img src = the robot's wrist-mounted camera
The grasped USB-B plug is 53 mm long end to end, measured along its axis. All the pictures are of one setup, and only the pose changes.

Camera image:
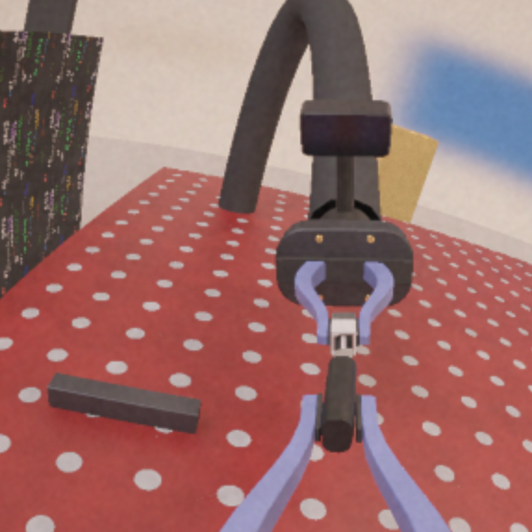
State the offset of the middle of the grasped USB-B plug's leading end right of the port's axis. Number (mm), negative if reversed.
+0.2
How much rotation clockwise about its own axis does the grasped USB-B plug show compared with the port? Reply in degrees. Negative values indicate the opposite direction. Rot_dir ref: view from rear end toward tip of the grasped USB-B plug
0.0
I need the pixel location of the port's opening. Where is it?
(343, 343)

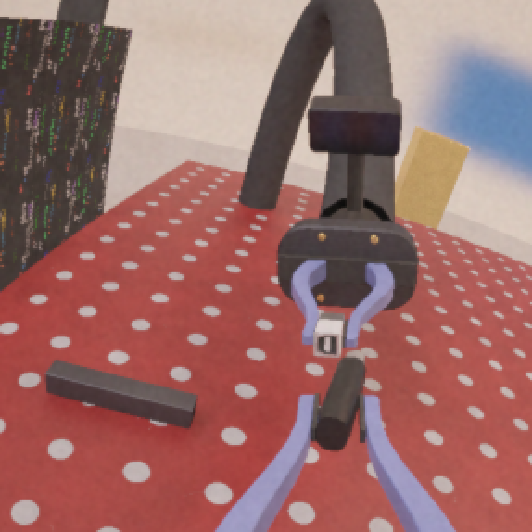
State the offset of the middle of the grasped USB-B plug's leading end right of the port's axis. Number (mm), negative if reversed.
+12.8
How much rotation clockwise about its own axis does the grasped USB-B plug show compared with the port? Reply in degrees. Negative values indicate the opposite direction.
-1.5
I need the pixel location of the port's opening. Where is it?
(327, 344)

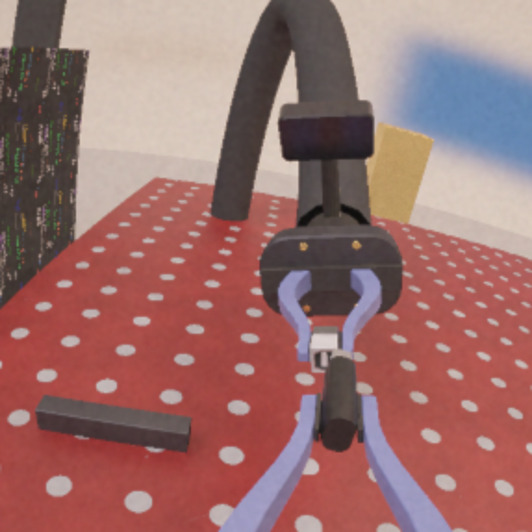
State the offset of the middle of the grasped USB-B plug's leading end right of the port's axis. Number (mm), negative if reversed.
+6.4
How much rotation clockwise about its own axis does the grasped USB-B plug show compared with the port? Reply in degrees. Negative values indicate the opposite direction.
+18.1
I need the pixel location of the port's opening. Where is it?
(324, 360)

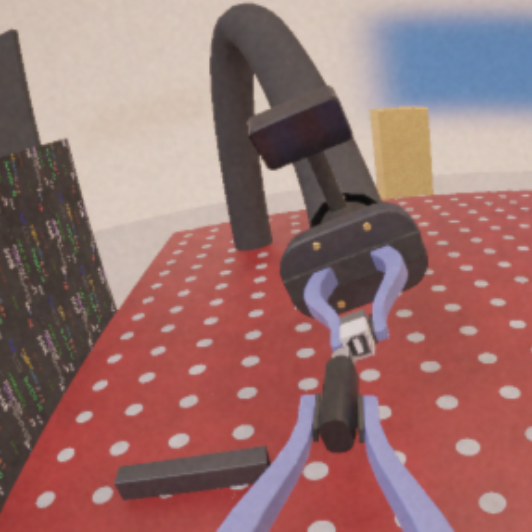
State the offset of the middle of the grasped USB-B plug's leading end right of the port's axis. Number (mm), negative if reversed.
-6.0
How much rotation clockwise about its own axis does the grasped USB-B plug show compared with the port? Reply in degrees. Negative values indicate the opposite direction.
+1.7
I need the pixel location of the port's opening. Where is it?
(358, 346)

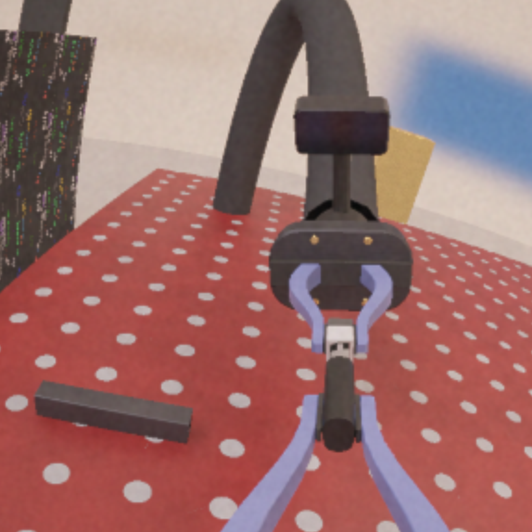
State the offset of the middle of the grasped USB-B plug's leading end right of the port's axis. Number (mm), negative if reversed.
0.0
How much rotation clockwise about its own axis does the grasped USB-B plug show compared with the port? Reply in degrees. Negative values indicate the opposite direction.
0.0
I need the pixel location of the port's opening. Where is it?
(339, 352)

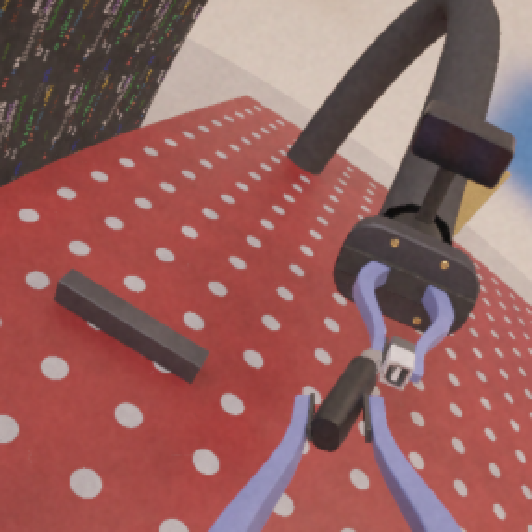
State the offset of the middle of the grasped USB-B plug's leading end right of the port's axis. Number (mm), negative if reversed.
-10.4
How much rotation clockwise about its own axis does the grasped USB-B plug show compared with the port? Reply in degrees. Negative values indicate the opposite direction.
-20.2
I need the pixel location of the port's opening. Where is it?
(396, 375)

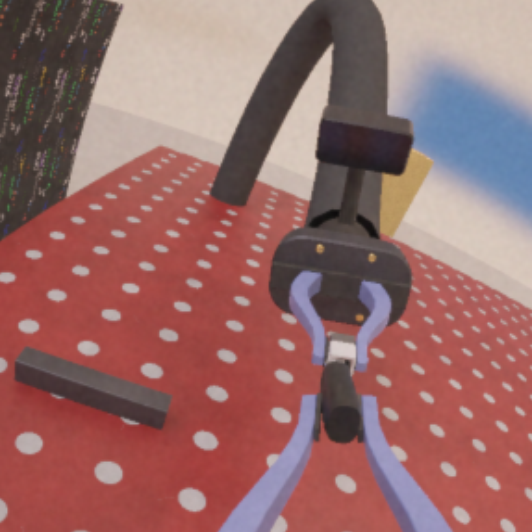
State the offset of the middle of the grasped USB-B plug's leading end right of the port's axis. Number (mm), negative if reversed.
-3.2
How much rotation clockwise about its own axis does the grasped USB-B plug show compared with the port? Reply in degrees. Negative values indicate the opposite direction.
+2.4
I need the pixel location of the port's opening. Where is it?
(340, 367)

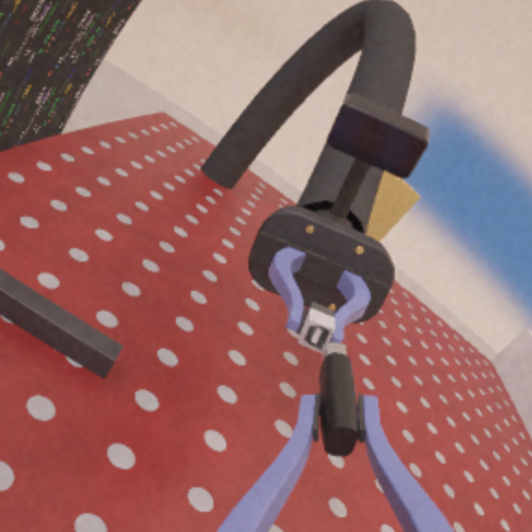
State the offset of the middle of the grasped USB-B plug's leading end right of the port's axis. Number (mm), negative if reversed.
+7.1
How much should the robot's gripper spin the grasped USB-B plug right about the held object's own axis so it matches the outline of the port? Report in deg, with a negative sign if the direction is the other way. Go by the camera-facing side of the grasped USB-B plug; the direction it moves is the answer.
+7.9
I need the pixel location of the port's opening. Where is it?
(316, 336)
